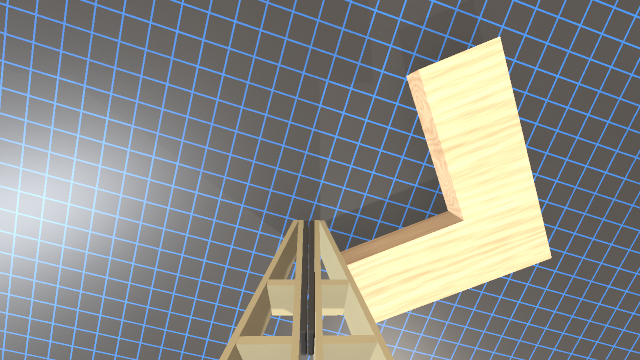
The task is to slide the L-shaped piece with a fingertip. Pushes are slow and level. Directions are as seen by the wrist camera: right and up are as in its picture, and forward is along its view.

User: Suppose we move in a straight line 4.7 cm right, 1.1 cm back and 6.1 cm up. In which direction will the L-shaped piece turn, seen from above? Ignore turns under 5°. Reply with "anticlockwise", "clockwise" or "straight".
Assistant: clockwise
